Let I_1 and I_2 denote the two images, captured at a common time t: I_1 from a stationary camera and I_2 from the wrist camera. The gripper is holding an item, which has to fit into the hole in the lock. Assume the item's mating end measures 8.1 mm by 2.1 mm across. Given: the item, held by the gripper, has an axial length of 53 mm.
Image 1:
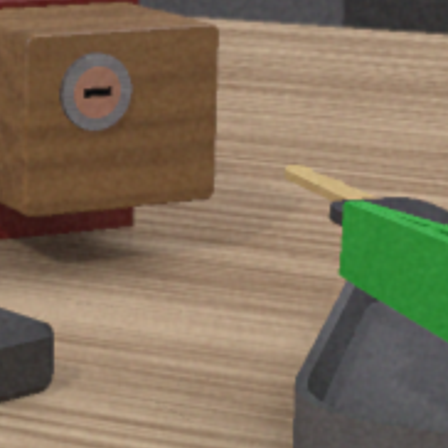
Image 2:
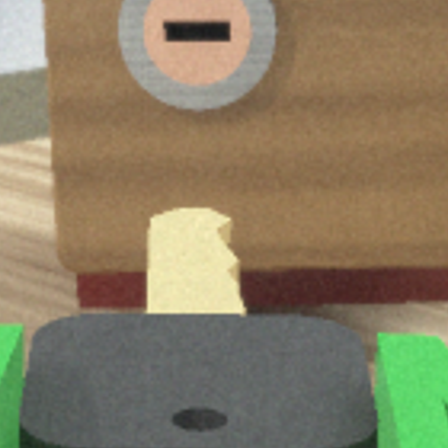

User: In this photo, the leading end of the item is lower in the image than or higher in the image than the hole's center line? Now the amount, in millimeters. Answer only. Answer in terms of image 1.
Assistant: 2.7 mm lower
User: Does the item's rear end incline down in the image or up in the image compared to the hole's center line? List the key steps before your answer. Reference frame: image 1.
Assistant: Tip at (291, 169)
20 mm back along its center line: (344, 194)
If it were straight, that would be at (342, 187)
The difference has a component of 6.5 px down in the image
At about 4.51 px/mm, that's 6.5 / 4.51 = 1.4 mm
Its rear end leans asin(1.4 / 20) = 4° that way, so its tip points up in the image
Final answer: Down
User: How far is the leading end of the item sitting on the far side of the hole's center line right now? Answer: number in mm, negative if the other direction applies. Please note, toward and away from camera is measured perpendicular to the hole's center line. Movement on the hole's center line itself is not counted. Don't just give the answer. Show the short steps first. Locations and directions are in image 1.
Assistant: Tip at (291, 169), hole at (97, 92)
Gap along the axis ≈ 88.0 mm
Pushed straight in, it lands at (104, 105)
Its miss has a component of 10.8 px farther from the camera
Scale that way ≈ 3.23 px/mm
Offset = 10.8 / 3.23 = 3.3 mm
Final answer: 3.3
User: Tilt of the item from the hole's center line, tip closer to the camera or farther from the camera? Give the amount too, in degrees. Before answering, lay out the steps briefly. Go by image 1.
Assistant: Tip at (291, 169)
20 mm back along its center line: (344, 194)
If it were straight, that would be at (342, 187)
The difference has a component of 4.6 px farther from the camera
At about 3.7 px/mm, that's 4.6 / 3.7 = 1.2 mm
Its rear end leans asin(1.2 / 20) = 3° that way, so its tip points closer to the camera
Final answer: 3° closer
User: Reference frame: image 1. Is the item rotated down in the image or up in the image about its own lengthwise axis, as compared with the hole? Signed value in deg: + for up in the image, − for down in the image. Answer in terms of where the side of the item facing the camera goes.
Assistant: 3
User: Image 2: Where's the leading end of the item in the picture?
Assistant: (194, 218)
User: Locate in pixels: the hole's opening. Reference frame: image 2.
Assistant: (197, 31)
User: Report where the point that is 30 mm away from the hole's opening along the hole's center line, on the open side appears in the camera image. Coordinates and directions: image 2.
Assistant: (189, 70)
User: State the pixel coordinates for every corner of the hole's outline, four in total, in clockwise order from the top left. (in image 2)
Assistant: (163, 21), (230, 20), (230, 40), (164, 42)
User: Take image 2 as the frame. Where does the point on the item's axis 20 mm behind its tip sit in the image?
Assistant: (196, 296)
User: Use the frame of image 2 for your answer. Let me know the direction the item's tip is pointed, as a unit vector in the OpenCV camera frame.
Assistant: [-0.05, -0.44, 0.90]
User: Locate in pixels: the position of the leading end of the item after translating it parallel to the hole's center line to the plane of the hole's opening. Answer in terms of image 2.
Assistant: (214, 59)
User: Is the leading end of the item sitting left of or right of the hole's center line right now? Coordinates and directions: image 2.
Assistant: Right
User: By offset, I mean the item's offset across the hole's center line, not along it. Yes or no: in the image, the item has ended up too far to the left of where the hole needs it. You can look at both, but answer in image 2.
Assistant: No
